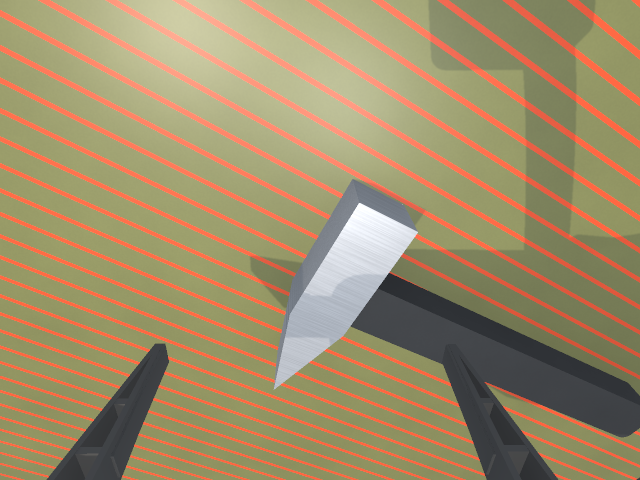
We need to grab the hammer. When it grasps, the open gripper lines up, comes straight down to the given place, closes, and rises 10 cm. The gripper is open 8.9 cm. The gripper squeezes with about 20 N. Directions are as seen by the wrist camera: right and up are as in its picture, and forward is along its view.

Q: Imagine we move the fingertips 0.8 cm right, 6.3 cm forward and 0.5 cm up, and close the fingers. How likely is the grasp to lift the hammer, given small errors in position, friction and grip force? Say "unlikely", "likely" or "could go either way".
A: unlikely

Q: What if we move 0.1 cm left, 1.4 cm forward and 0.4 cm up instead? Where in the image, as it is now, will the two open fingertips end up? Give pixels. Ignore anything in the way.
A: (180, 328) and (429, 329)
